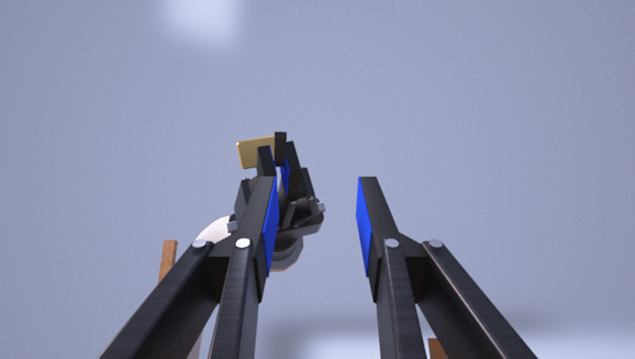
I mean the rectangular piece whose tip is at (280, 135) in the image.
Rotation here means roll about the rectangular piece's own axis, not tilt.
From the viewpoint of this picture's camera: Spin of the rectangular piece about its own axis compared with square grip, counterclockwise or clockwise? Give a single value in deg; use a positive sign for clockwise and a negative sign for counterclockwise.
14
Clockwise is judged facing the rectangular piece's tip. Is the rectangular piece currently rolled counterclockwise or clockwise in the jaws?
Clockwise
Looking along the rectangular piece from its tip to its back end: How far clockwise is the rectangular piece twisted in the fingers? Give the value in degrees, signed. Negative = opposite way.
14
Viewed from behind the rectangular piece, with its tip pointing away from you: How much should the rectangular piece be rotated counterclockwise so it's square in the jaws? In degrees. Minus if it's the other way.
-14
